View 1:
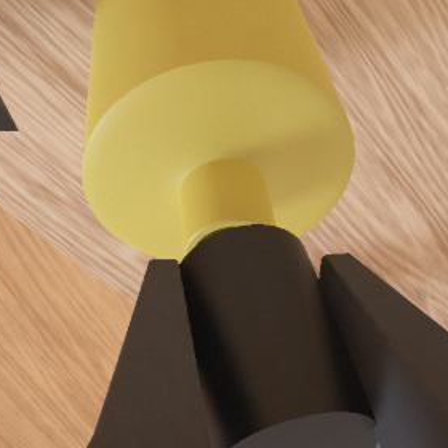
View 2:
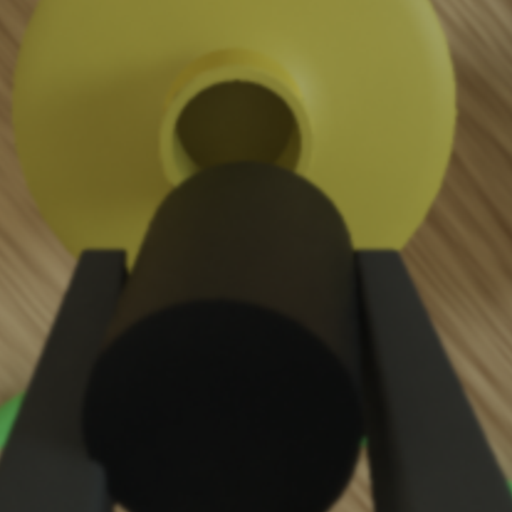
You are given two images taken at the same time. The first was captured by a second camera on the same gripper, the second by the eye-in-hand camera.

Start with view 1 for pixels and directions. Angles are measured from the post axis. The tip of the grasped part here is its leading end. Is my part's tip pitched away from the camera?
Yes.

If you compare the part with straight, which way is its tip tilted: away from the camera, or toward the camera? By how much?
Away from the camera, 4.7 degrees

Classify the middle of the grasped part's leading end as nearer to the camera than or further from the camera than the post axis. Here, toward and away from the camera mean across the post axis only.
nearer

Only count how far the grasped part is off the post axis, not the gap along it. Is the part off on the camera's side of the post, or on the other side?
the camera's side

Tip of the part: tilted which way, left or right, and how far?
6.1° to the left

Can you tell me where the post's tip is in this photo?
[232, 253]

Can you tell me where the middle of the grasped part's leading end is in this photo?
[241, 274]

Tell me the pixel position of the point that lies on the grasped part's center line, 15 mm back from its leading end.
[265, 354]

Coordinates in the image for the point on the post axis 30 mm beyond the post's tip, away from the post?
[254, 412]

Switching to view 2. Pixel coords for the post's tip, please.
[236, 144]

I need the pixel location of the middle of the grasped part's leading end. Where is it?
[248, 261]

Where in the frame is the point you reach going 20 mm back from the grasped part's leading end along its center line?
[232, 356]

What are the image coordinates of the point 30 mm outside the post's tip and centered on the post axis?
[243, 217]

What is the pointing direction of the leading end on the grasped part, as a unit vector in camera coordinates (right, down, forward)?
[0.09, -0.29, 0.95]

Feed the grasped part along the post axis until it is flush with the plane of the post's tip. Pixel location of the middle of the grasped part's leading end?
[245, 228]

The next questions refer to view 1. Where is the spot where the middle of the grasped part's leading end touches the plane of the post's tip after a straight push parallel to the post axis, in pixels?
[232, 216]

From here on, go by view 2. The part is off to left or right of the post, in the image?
Right

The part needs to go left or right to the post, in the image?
Left
